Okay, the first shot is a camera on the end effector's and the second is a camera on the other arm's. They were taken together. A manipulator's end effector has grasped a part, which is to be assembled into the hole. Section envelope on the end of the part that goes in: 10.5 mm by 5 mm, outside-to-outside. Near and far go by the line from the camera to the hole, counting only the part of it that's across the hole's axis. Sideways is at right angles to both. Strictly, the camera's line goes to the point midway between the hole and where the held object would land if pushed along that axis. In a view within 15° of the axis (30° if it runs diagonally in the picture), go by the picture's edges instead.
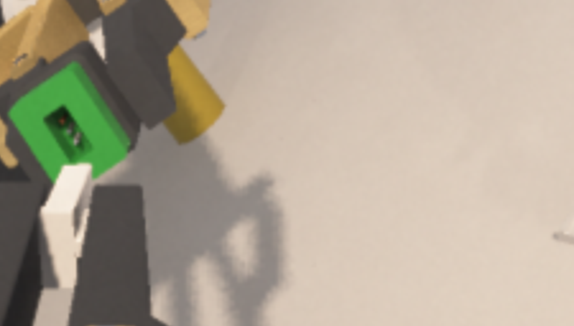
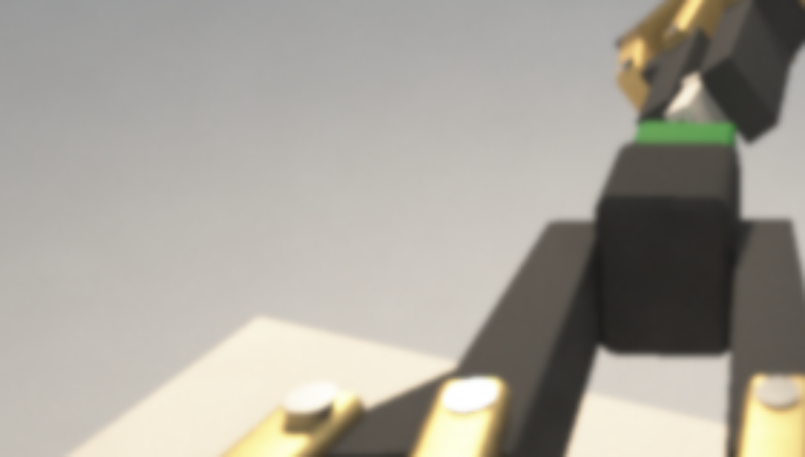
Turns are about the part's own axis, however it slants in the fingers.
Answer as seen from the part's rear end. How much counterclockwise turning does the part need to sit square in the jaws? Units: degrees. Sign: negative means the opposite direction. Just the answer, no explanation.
-6.1
